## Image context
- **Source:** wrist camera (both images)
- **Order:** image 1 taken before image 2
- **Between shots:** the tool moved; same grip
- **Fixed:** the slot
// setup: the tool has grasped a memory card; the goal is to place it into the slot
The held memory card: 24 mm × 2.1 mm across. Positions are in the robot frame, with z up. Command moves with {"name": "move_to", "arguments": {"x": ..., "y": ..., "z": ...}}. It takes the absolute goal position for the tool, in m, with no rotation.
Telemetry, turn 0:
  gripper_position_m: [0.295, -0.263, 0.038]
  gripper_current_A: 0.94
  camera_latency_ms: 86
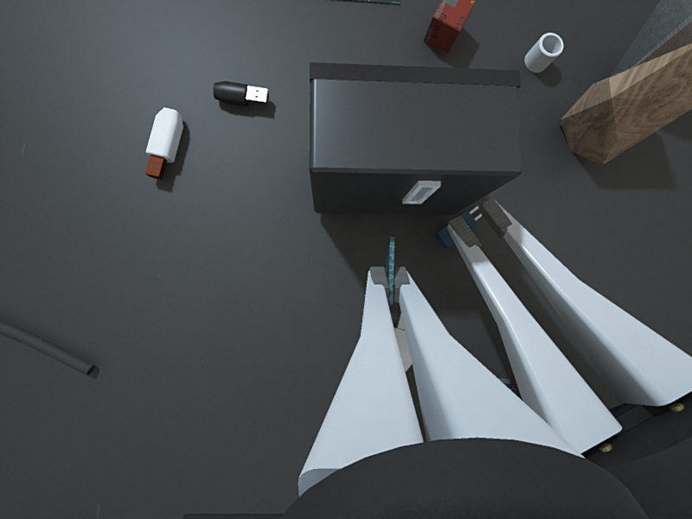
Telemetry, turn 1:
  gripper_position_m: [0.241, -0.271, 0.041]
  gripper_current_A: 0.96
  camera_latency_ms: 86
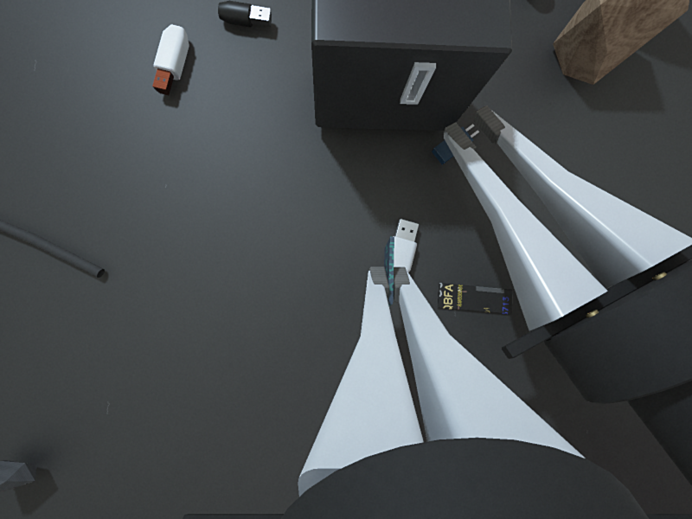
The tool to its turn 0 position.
{"name": "move_to", "arguments": {"x": 0.295, "y": -0.263, "z": 0.038}}
